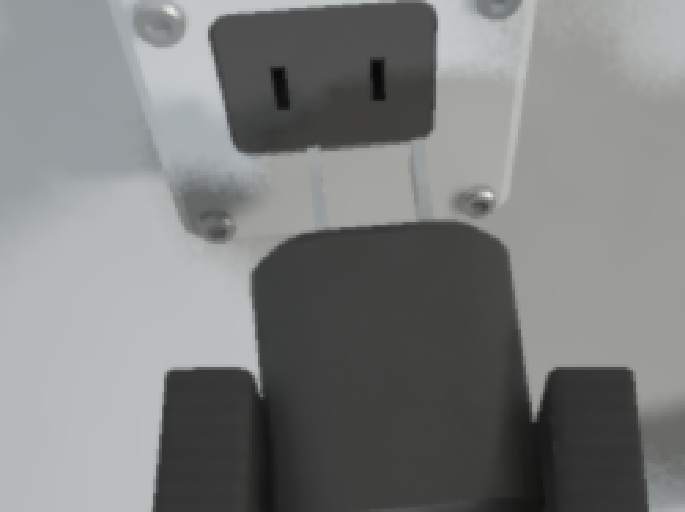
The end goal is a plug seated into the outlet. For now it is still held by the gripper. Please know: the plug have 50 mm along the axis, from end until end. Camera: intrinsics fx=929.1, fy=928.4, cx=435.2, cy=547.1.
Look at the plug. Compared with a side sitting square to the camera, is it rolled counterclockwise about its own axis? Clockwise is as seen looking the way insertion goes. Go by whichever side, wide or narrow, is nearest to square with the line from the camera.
No

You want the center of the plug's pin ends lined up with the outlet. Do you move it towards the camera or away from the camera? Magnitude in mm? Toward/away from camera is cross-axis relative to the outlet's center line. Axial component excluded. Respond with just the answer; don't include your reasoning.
0.9 mm away

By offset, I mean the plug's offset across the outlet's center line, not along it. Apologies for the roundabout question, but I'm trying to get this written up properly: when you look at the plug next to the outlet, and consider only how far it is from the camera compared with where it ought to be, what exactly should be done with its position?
Move it farther from the camera

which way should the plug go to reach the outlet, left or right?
left

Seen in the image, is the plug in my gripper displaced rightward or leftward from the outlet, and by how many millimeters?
Rightward, 3.2 mm

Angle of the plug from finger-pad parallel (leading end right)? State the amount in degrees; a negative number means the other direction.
-6.2

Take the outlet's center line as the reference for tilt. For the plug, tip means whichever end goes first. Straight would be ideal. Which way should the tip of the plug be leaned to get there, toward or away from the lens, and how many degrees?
Away from the lens, 11.3°

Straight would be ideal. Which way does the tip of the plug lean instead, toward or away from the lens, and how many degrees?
Toward the lens, 11.3°

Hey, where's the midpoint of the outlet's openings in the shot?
(329, 84)

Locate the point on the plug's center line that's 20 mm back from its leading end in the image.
(383, 305)

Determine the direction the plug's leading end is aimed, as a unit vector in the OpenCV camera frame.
[-0.12, -0.98, 0.16]

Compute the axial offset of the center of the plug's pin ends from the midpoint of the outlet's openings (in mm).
13.3

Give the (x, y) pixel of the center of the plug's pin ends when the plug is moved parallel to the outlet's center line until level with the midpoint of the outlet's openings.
(353, 75)
